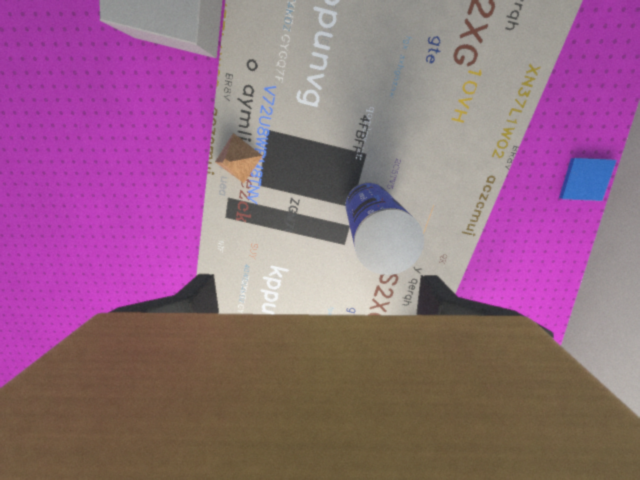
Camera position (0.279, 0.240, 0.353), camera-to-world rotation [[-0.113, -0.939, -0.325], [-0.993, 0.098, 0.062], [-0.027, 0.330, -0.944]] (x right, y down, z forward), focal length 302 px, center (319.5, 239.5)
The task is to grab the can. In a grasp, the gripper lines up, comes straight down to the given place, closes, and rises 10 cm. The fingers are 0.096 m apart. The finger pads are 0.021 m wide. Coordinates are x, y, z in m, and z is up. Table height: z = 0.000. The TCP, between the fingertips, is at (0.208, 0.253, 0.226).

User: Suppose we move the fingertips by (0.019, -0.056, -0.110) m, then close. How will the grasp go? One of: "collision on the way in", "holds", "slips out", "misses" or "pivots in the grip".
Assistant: slips out

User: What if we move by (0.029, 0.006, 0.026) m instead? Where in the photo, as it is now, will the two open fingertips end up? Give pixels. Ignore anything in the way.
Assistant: (158, 260) and (420, 261)

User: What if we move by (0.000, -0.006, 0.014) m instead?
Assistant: (218, 308) and (441, 310)

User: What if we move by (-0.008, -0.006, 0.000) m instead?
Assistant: (232, 306) and (430, 307)

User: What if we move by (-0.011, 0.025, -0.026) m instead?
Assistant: (195, 291) and (361, 292)

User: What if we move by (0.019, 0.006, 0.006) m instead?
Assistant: (190, 264) and (408, 265)

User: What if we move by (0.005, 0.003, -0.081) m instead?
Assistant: (250, 232) and (382, 233)

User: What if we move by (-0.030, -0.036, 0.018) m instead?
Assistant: (295, 364) and (512, 367)
